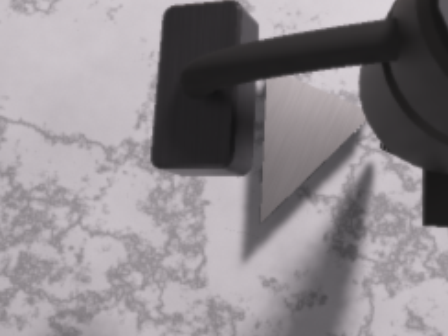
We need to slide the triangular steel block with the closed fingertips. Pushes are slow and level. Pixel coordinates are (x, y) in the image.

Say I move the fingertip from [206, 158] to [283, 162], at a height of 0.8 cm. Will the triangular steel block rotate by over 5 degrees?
Yes.
